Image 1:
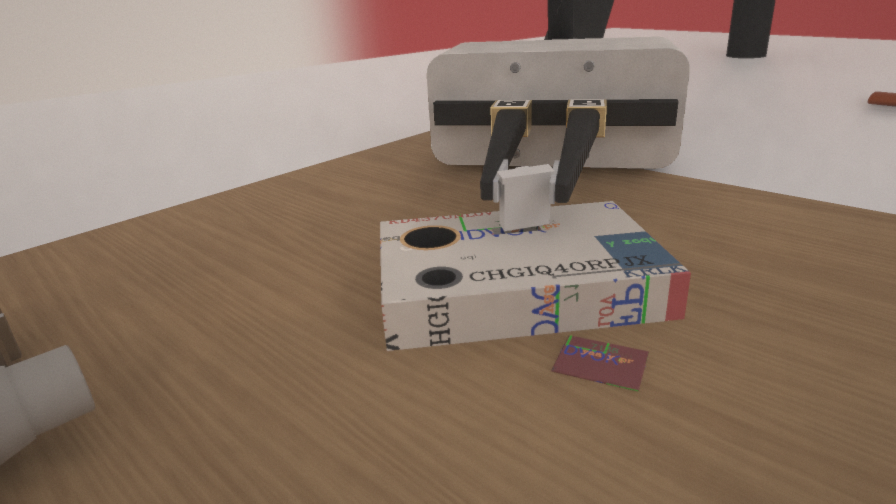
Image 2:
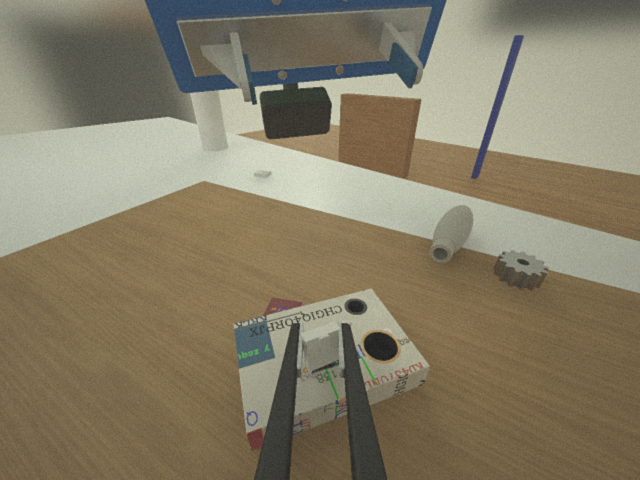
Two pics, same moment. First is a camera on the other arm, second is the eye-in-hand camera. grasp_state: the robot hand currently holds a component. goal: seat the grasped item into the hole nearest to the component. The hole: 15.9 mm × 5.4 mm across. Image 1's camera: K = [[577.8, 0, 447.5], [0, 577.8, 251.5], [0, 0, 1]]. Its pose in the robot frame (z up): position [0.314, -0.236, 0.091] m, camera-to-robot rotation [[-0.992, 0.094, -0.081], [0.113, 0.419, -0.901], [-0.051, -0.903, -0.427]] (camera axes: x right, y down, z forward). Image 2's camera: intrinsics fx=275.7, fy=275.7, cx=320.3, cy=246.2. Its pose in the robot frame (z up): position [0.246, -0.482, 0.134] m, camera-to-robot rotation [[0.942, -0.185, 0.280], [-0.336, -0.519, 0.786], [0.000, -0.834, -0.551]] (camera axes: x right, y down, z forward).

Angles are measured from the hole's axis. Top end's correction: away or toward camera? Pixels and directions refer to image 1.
away
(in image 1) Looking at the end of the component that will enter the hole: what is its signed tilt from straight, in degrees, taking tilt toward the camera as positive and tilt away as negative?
-7°
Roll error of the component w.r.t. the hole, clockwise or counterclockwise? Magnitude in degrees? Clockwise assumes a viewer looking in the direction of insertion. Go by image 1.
Counterclockwise, 6°
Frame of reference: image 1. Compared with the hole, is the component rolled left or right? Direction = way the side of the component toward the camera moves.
Right
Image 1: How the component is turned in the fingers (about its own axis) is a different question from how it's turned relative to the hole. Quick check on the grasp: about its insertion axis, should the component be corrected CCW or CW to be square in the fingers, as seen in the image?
CW
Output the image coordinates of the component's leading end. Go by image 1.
x=524, y=224
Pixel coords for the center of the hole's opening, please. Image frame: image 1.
x=516, y=229
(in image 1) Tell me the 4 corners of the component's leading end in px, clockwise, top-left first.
x=499, y=224, x=543, y=217, x=549, y=224, x=504, y=231
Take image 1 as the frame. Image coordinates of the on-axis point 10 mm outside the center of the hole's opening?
x=516, y=200
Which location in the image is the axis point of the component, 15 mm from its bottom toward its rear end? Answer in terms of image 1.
x=525, y=183
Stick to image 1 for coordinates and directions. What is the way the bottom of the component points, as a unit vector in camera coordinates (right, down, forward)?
[0.05, 0.84, 0.54]
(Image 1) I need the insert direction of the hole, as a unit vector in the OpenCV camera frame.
[0.05, 0.90, 0.43]
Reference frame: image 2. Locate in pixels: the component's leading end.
x=321, y=362
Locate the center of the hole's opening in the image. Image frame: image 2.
x=327, y=362
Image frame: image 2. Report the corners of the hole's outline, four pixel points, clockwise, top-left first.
x=309, y=363, x=340, y=353, x=345, y=362, x=313, y=373
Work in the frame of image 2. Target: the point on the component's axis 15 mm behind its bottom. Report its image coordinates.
x=321, y=338
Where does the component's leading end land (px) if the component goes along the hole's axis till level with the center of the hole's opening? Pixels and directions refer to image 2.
x=321, y=364
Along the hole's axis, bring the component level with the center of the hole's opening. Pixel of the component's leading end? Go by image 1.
x=524, y=228
